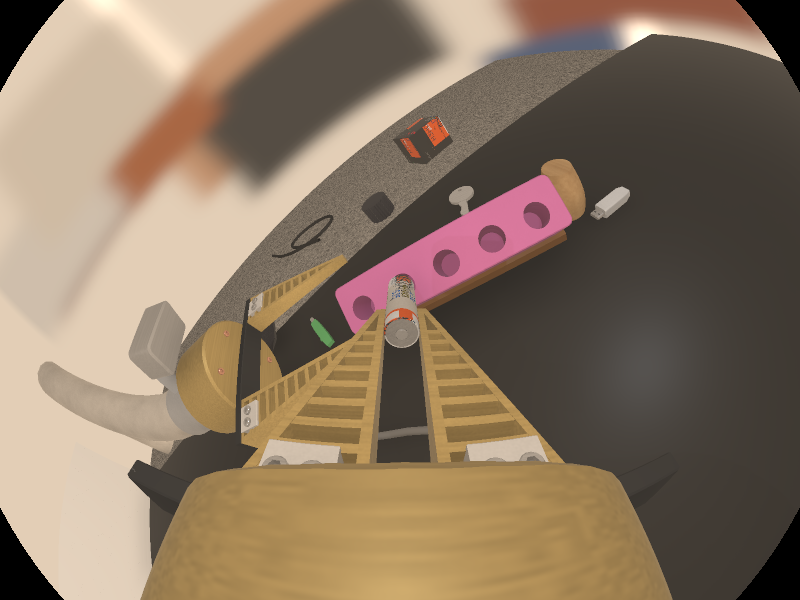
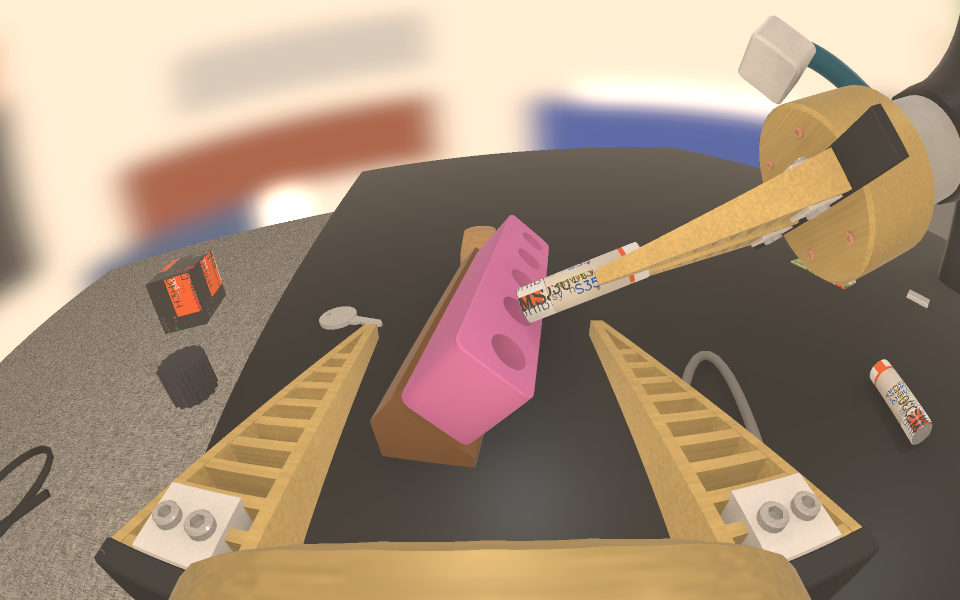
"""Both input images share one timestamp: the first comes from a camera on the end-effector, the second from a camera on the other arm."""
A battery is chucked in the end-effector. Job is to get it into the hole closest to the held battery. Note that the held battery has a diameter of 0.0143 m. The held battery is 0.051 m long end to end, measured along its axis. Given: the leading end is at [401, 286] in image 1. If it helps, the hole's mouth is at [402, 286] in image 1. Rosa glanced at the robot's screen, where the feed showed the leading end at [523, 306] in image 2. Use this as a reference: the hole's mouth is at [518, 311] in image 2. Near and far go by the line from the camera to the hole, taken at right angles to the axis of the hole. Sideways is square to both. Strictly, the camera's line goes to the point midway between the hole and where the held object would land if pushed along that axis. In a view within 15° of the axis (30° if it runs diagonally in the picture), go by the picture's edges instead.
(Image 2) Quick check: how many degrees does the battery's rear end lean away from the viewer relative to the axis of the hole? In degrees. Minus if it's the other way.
14

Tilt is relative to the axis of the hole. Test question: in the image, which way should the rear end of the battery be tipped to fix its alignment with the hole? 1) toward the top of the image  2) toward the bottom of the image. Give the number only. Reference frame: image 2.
1

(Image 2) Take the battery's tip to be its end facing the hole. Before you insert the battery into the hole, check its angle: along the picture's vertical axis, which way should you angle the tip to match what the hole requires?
Down
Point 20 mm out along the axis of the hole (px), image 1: [390, 288]
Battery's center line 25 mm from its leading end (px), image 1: [401, 306]
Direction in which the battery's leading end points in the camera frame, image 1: [0.00, -0.41, 0.91]
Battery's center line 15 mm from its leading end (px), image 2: [558, 292]
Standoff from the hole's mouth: 3.1 mm
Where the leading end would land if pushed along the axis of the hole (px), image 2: [517, 311]
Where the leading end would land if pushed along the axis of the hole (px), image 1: [402, 286]

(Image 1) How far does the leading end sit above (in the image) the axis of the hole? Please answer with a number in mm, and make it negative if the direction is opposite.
0.0
